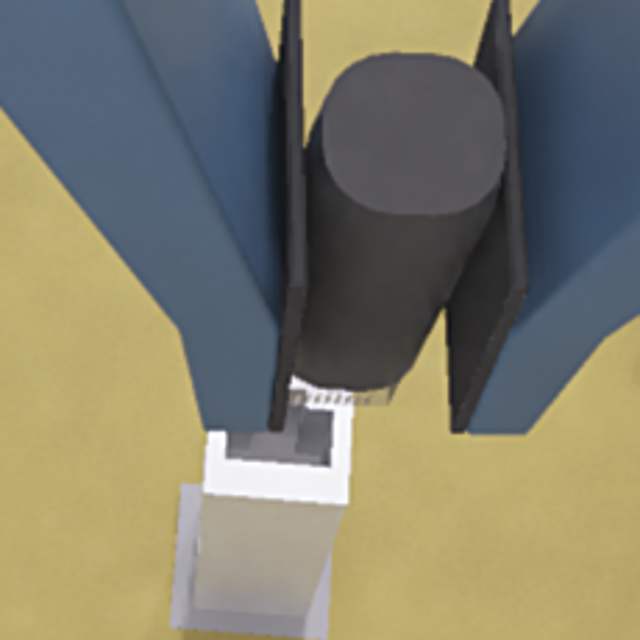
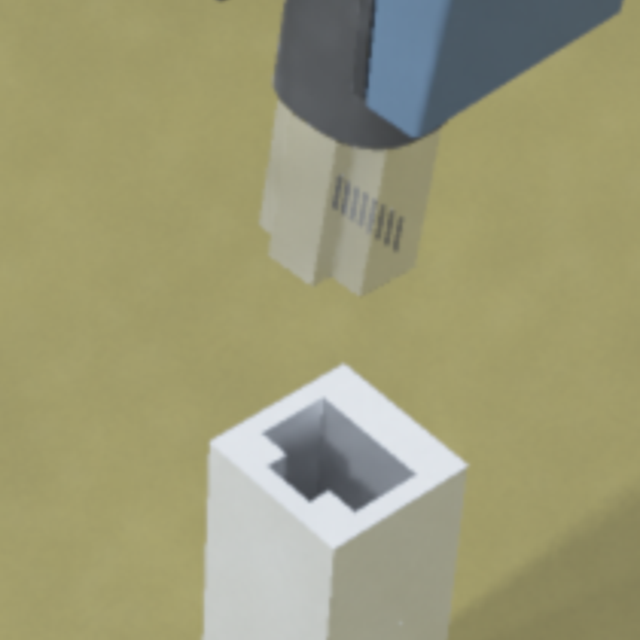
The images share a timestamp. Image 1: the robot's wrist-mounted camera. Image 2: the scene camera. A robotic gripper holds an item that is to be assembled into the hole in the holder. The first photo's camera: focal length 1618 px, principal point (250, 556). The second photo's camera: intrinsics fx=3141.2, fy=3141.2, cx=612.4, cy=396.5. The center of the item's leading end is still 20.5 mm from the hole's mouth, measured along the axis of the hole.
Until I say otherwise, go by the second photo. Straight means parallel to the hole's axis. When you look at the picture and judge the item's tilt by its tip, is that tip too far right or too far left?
The tip is too far left.

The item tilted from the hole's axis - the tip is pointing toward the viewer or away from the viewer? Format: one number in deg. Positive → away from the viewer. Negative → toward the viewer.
-5

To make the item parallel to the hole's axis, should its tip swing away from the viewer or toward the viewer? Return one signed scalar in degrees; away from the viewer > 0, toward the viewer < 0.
5

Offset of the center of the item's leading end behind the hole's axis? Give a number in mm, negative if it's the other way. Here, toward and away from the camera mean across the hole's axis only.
4

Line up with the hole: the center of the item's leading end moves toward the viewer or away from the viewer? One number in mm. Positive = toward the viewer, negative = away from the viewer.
4
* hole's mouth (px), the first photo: (279, 434)
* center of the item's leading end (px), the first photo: (329, 374)
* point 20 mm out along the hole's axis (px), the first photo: (295, 360)
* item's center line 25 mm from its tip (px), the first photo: (360, 287)
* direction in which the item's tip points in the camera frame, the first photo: [-0.06, 0.19, 0.98]
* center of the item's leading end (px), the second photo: (336, 248)
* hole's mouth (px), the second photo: (338, 453)
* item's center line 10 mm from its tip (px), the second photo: (353, 150)
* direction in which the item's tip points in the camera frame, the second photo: [-0.19, 0.76, 0.62]
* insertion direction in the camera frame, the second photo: [-0.11, 0.71, 0.70]
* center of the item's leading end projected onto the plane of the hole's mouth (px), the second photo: (324, 423)
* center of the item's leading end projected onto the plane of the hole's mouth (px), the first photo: (310, 448)
